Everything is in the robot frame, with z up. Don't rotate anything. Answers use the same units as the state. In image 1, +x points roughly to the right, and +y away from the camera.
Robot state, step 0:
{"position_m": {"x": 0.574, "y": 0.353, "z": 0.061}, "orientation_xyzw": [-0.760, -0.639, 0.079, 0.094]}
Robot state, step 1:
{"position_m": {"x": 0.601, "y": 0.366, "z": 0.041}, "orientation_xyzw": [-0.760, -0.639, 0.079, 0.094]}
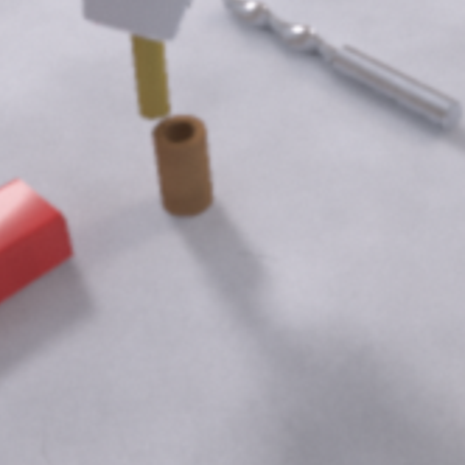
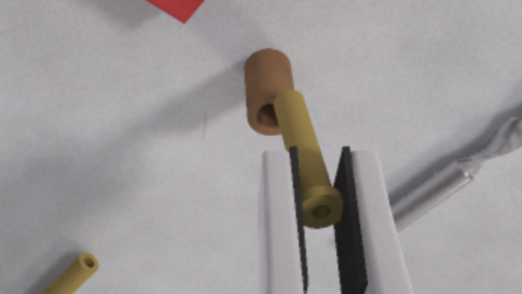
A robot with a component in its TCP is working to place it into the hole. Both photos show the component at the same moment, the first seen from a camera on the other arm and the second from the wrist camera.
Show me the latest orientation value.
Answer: [-0.760, -0.639, 0.079, 0.094]

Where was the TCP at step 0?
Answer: {"x": 0.574, "y": 0.353, "z": 0.061}

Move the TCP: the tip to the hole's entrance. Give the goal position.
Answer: {"x": 0.606, "y": 0.362, "z": 0.039}
